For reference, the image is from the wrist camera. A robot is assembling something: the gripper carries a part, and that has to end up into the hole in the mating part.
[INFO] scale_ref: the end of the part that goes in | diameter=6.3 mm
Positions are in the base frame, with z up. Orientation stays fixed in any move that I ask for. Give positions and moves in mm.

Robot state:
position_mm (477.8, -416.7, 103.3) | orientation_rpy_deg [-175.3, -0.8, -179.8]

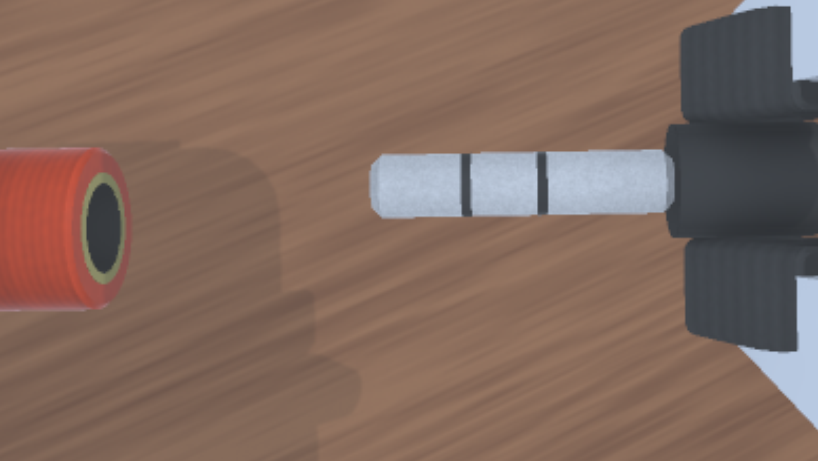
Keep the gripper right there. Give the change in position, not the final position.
(0.0, 0.0, 0.0)
